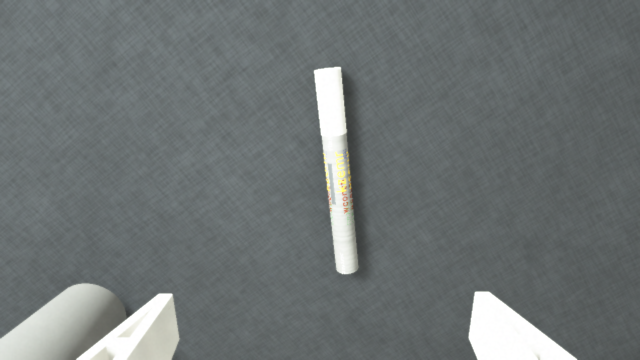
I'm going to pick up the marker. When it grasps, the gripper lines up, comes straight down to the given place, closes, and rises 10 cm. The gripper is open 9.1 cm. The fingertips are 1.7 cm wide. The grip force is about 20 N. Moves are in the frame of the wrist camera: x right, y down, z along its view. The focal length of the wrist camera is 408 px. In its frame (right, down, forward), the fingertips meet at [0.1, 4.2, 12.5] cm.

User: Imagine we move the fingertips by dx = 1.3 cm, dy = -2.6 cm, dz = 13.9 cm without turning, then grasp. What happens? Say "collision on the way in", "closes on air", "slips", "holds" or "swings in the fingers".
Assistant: closes on air

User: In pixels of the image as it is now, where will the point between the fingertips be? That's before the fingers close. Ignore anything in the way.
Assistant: [342, 204]

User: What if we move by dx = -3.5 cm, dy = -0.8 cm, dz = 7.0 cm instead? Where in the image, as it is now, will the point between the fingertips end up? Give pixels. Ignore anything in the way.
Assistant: [248, 250]

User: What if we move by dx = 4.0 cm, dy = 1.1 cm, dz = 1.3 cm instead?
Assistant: [441, 336]
